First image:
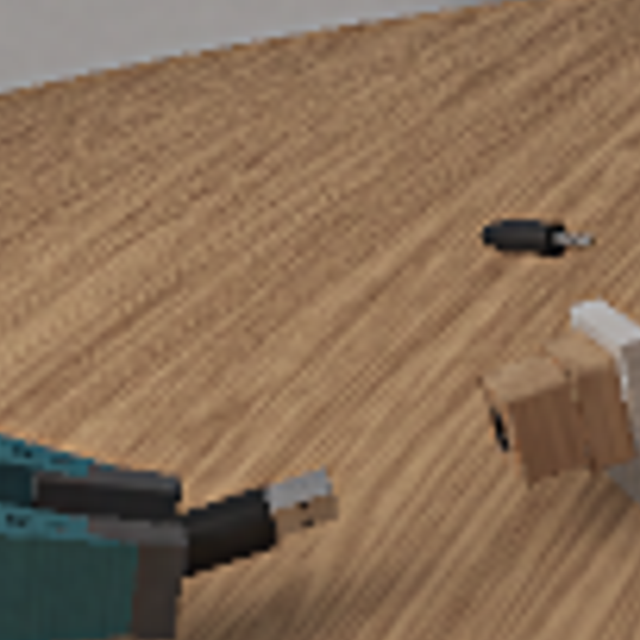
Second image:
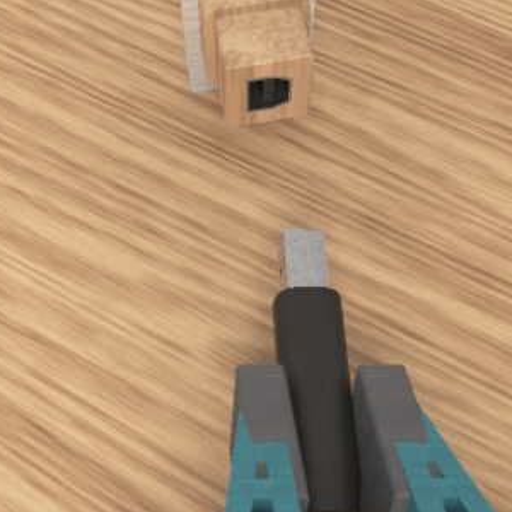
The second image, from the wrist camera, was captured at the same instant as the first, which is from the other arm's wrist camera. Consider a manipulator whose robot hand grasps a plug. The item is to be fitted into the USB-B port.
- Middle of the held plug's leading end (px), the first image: [333, 494]
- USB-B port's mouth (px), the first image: [501, 431]
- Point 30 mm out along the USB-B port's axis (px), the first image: [351, 485]
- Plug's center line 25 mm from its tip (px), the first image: [206, 537]
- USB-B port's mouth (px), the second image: [268, 93]
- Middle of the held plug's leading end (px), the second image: [300, 239]
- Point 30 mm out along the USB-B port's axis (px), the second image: [298, 221]
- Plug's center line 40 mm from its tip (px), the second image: [320, 457]
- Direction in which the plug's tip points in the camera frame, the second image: [-0.01, -0.88, 0.47]
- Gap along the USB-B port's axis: 0.0336 m
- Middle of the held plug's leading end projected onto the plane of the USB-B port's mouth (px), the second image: [266, 95]
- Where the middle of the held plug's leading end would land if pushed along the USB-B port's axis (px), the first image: [501, 433]

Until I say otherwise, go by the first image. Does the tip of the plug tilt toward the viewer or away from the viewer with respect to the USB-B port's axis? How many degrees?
Toward, 6 degrees

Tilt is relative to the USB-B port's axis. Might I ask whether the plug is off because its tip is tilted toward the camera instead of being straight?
Yes

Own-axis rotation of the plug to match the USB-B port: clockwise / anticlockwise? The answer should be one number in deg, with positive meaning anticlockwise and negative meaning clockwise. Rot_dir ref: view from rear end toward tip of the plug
6

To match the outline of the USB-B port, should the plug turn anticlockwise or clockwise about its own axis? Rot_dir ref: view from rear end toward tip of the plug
Anticlockwise

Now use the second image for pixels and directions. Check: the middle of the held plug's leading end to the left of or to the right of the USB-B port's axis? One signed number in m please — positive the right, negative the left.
-0.0005
